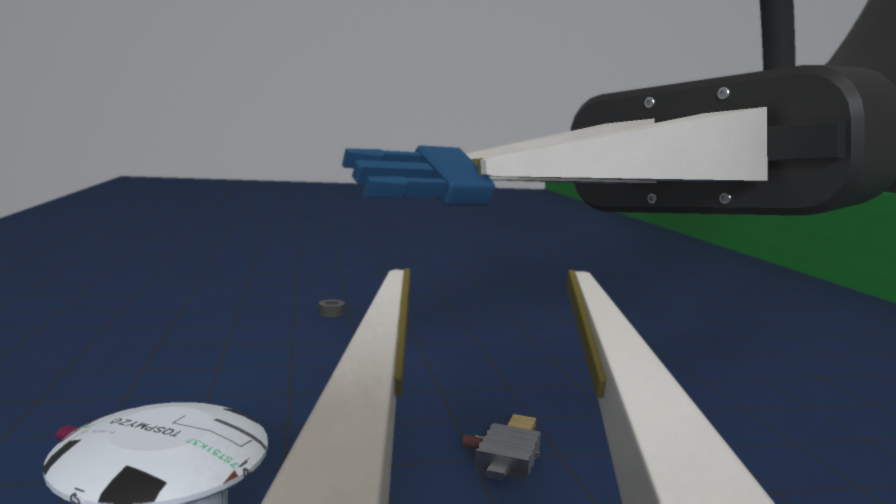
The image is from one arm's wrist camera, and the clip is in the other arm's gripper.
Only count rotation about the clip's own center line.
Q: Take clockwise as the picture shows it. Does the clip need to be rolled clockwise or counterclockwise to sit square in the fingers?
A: Counterclockwise
